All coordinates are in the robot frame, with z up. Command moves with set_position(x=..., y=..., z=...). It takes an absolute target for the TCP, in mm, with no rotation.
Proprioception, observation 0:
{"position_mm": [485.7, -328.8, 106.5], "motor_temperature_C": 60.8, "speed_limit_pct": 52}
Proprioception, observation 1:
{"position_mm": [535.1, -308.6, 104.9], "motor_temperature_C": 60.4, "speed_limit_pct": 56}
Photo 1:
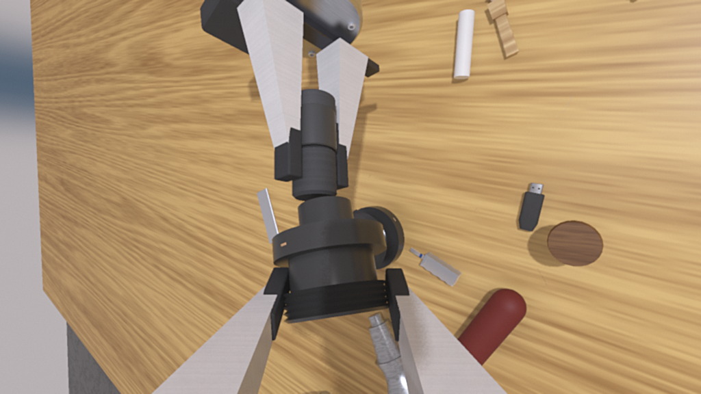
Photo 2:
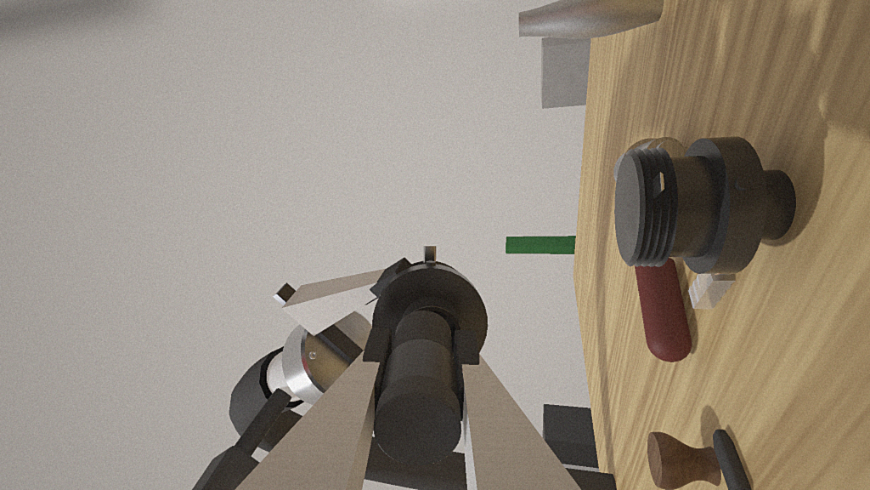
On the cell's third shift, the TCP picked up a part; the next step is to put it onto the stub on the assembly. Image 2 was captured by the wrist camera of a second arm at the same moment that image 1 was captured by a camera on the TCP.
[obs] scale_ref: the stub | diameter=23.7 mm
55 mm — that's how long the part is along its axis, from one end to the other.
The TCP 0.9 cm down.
set_position(x=535.1, y=-308.6, z=95.9)
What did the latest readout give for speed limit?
56%
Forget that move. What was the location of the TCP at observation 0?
[485.7, -328.8, 106.5]
